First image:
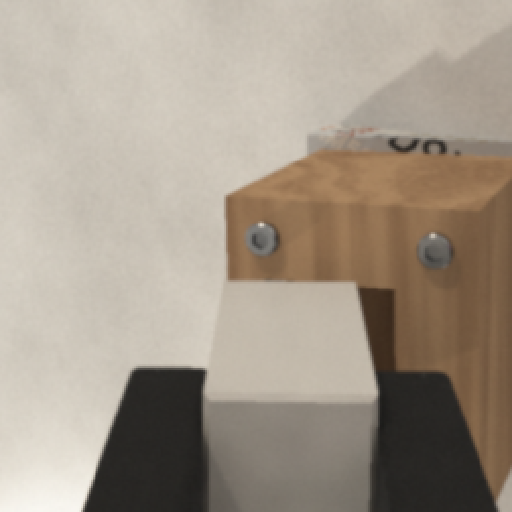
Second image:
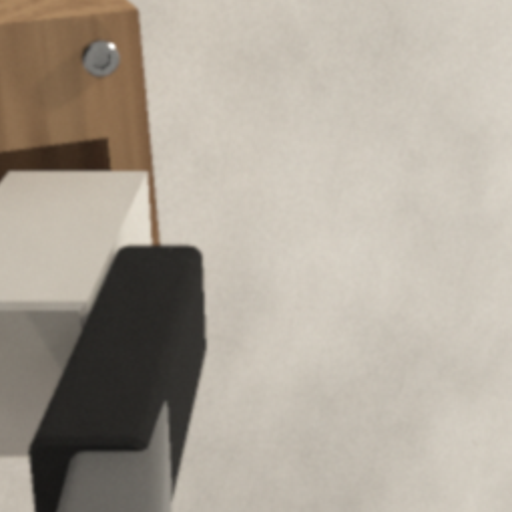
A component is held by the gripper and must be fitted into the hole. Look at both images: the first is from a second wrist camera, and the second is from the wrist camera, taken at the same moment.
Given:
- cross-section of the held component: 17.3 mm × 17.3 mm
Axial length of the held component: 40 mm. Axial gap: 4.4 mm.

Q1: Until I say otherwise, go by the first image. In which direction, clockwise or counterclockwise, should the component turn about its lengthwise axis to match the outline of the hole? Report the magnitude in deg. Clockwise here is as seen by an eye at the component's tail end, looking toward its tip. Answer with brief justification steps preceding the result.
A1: Across its tip, its midline runs from [228, 341] to [349, 343]
Matched to the hole, that would run from [228, 343] to [349, 341]
So it's rolled about 2° clockwise
Answer: Counterclockwise, 2°
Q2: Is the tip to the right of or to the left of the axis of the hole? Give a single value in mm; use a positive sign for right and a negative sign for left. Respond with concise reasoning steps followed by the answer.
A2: Tip at [288, 342], hole at [329, 349]
Gap along the axis ≈ 4.4 mm
Pushed straight in, it lands at [300, 332]
Its miss has a component of 29.8 px left
Scale that way ≈ 7.09 px/mm
Offset = 29.8 / 7.09 = 4.2 mm
Answer: -4.2
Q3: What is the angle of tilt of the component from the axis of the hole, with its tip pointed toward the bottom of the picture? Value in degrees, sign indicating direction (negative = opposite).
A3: 0
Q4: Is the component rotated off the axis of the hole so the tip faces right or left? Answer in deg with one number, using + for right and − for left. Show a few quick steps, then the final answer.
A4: Tip at [288, 342]
30 mm back along its center line: [289, 436]
If it were straight, that would be at [194, 427]
The difference has a component of 90.0 px right
At about 8.65 px/mm, that's 90.0 / 8.65 = 10.4 mm
Its tail end leans asin(10.4 / 30) = 20° that way, so its tip points left
Answer: -20
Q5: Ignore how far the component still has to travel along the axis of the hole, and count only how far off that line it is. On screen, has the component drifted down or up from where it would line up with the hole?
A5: Up
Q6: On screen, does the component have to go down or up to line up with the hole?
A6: Down
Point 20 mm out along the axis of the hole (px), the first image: [276, 401]
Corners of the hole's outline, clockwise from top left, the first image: [265, 278], [394, 289], [395, 421], [268, 405]
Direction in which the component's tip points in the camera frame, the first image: [0.03, -0.18, 0.98]
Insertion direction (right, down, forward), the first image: [0.37, -0.17, 0.91]
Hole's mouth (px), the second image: [44, 214]
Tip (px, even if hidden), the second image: [84, 234]
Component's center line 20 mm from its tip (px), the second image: [49, 299]
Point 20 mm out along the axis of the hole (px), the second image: [68, 271]
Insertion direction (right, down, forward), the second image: [-0.35, -0.33, 0.88]
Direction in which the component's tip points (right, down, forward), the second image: [0.00, -0.35, 0.94]
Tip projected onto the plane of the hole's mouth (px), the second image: [78, 222]
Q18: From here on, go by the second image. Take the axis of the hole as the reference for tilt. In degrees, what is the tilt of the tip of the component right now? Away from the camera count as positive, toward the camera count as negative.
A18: +6°
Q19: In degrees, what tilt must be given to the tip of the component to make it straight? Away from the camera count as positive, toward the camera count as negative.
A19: -6°
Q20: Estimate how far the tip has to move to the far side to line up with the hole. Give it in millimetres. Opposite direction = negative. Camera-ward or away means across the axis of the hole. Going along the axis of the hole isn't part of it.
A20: -2.9
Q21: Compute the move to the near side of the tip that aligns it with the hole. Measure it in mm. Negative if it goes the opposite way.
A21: 2.9
